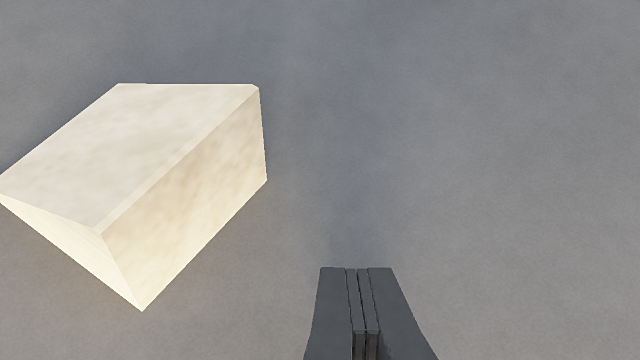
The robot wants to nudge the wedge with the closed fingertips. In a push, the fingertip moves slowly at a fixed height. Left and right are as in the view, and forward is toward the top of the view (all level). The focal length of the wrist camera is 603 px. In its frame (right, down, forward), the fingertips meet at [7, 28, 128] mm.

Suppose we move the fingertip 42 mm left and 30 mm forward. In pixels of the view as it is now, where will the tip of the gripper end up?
[175, 195]

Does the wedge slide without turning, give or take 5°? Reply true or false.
true
